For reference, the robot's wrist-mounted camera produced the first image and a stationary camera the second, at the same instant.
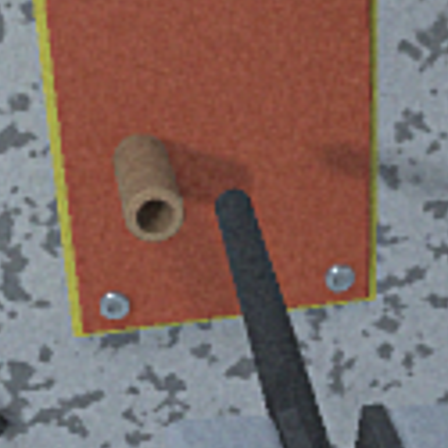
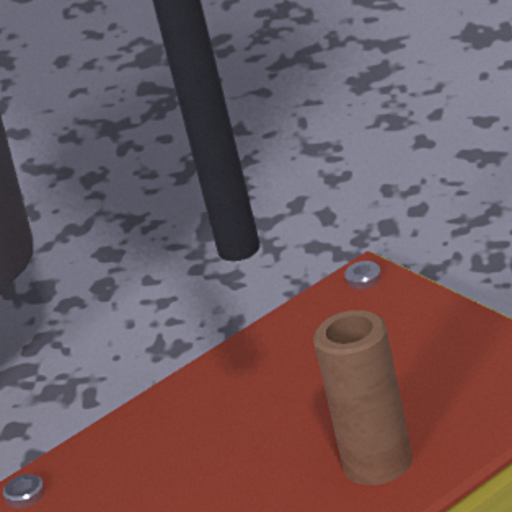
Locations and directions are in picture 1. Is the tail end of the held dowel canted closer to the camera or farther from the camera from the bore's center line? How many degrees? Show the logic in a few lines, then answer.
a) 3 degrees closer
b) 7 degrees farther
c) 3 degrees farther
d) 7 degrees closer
If it were straight, the held dowel would be seen about 29° from end-on
It's seen about 26° from end-on
Its tail end leans 29 - 26 = 3° closer to the camera, so its tip points farther from the camera
Answer: a

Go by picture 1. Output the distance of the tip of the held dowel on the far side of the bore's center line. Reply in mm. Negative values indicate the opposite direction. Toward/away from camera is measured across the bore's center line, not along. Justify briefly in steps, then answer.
Picture 1: tip at (233, 206), bore at (155, 216)
Picture 2: tip at (238, 248), bore at (349, 329)
Let g be the gap along the axis, d the offset away from picture 1's camera, and s the offset to the right in picture 1
s ≈ 10.1 mm
In picture 1 it looks 1.1 mm out along the axis: 0.47 g + 0.88 d - 0.06 s = 1.1
In picture 2 it looks 11.3 mm out along the axis: 0.83 g + 0.41 d + 0.39 s = 11.3
Solving: g = 10.7 mm, d = -3.8 mm
Answer: -3.8

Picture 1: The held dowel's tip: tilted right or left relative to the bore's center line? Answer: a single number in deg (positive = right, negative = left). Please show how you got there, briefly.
Tip at (233, 206)
30 mm back along its center line: (269, 328)
If it were straight, that would be at (282, 334)
The difference has a component of 10.9 px left
At about 9.65 px/mm, that's 10.9 / 9.65 = 1.1 mm
Its tail end leans asin(1.1 / 30) = 2° that way, so its tip points right
Answer: 2
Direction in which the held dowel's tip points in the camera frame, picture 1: [-0.03, -0.42, 0.91]
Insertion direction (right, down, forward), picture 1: [-0.08, -0.45, 0.89]
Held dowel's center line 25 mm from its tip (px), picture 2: (190, 55)
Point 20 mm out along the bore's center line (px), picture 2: (316, 177)
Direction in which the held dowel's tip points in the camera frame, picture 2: [0.13, 0.80, 0.58]
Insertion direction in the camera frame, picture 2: [0.14, 0.83, 0.53]
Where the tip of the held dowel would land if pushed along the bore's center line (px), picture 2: (258, 328)
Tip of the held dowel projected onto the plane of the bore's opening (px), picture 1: (219, 169)
